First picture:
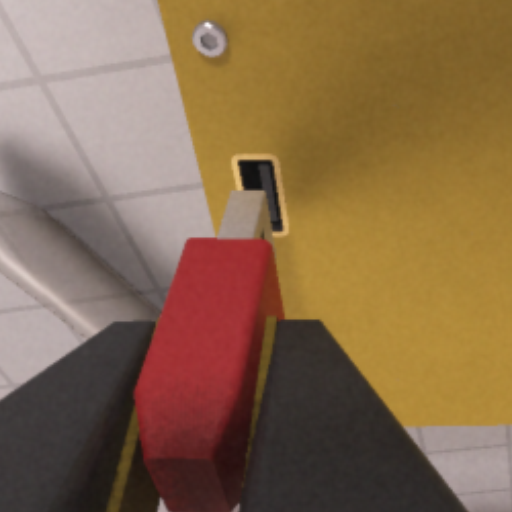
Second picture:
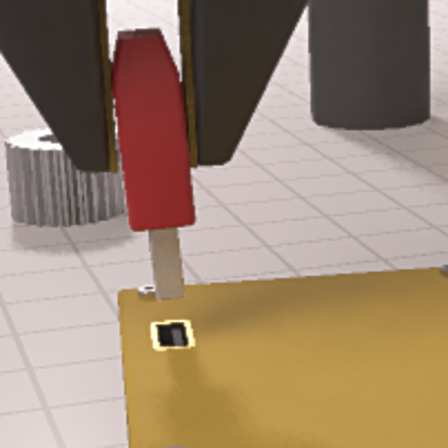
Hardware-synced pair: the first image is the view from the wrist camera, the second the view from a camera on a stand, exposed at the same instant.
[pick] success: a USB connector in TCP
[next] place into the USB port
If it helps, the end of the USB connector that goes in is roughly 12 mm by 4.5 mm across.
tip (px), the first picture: x=255, y=226
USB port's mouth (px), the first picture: x=261, y=197
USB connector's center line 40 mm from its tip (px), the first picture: x=192, y=476
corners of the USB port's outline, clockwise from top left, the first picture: x=236, y=159, x=272, y=159, x=284, y=231, x=251, y=232
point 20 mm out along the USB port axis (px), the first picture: x=245, y=294
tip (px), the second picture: x=169, y=289
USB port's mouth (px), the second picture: x=172, y=334
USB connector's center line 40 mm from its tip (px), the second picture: x=140, y=41
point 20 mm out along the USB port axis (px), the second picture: x=164, y=215
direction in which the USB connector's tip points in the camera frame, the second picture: [0.07, 0.95, 0.31]
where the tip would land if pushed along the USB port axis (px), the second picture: x=172, y=333
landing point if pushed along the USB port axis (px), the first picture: x=261, y=193

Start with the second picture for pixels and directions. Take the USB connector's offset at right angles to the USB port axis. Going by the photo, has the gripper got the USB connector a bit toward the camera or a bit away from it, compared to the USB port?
A bit away from the camera, 0.7 mm.

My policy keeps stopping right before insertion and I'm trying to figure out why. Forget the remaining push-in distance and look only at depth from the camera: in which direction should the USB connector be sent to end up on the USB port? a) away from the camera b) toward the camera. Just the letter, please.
b

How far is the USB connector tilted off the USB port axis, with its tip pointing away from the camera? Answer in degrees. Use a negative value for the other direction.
-1

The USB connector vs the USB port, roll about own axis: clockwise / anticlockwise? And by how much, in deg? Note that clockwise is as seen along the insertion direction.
0°

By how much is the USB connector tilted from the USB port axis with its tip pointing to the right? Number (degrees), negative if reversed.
+3

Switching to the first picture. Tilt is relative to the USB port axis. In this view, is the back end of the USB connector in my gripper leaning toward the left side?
Yes

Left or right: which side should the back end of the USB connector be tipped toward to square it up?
Right

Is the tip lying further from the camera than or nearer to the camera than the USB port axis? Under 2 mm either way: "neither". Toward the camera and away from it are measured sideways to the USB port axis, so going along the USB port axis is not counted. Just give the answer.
neither

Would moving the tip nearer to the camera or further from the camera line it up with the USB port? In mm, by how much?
further, 0.7 mm
